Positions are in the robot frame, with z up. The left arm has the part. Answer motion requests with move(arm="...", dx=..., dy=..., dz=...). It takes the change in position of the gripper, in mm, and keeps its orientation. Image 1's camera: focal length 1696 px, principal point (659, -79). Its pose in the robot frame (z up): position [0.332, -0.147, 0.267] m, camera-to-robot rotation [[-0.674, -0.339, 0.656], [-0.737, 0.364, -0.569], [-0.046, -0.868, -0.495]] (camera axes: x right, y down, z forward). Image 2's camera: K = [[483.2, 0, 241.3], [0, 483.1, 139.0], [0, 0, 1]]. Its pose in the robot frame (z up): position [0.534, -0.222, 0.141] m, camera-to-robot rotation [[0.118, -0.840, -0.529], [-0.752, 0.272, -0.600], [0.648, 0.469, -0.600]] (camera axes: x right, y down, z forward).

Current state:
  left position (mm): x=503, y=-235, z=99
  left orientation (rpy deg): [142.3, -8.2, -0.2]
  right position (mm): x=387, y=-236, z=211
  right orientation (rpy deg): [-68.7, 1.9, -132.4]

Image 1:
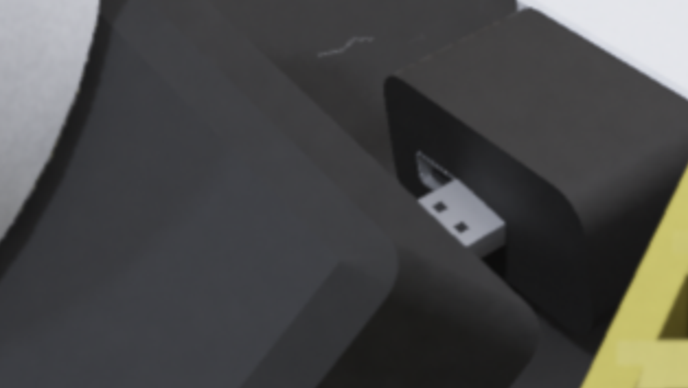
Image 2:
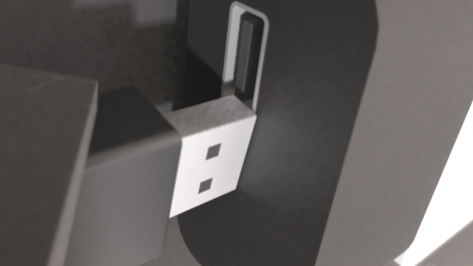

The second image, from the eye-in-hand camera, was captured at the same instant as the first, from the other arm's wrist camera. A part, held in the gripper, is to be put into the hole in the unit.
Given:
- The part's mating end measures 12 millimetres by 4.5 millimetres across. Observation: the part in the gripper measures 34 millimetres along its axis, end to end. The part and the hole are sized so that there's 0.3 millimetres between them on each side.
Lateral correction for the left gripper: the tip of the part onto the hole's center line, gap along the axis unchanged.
move(arm="left", dx=10, dy=0, dz=-1)
